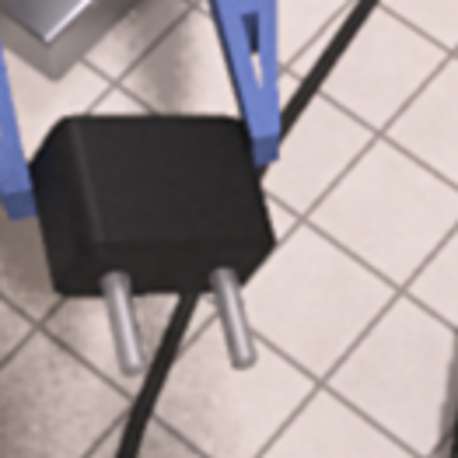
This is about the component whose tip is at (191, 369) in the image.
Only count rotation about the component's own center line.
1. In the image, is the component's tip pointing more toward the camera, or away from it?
Toward

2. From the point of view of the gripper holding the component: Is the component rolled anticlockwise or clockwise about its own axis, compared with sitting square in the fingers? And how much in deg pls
24° anticlockwise

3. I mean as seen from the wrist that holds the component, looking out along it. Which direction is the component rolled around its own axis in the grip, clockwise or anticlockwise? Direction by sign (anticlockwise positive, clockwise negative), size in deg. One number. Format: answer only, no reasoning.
24

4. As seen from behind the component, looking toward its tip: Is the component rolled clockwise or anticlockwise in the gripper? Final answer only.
Anticlockwise
